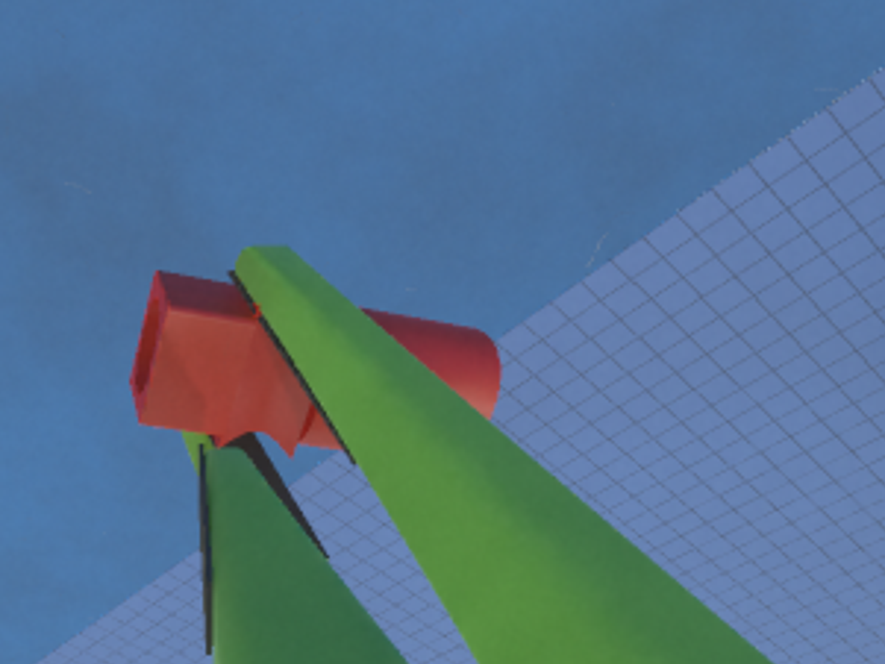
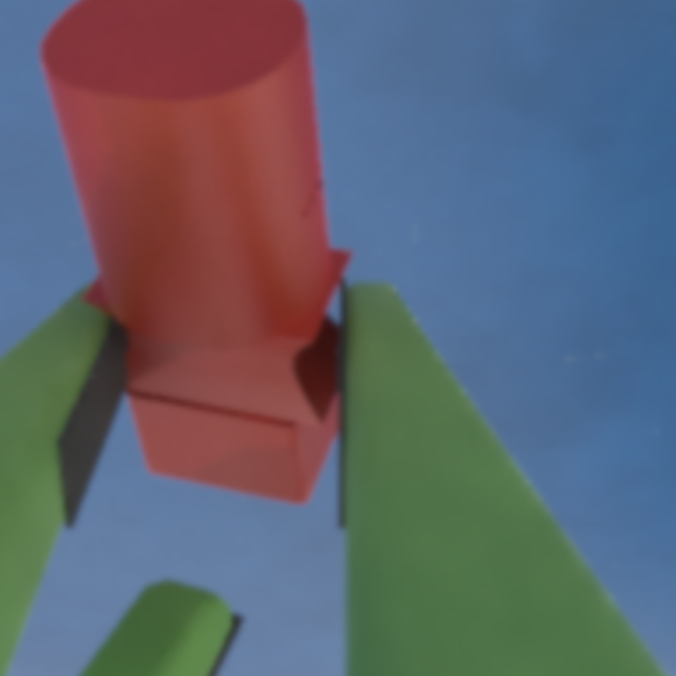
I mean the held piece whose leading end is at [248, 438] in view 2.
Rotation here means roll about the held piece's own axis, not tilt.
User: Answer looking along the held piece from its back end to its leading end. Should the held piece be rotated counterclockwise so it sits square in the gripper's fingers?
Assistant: Yes
